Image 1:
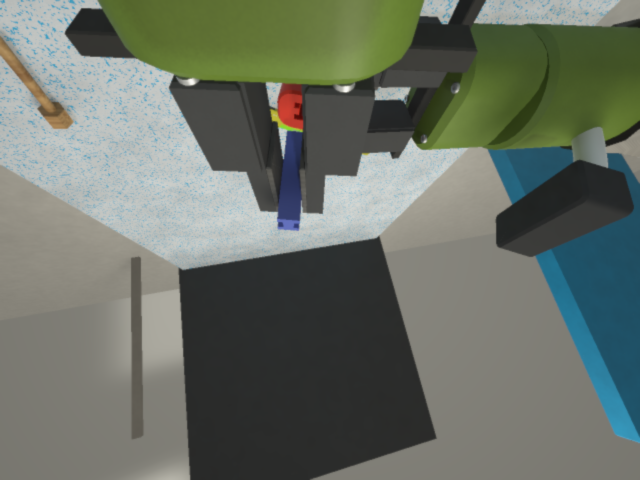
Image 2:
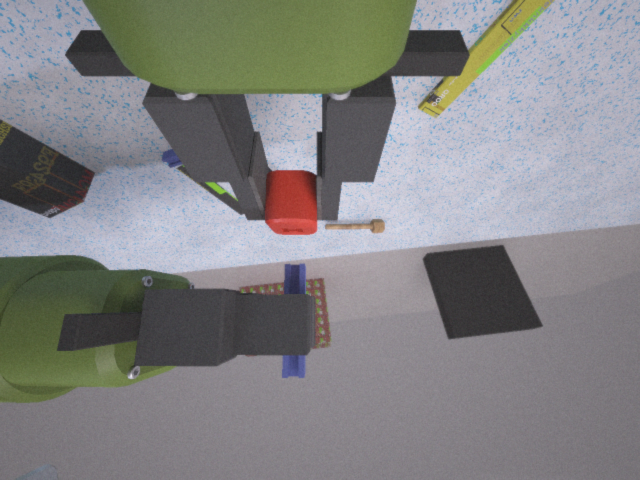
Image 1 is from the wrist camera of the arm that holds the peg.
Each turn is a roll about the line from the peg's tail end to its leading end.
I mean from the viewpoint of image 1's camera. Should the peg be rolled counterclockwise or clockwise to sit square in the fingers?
Counterclockwise
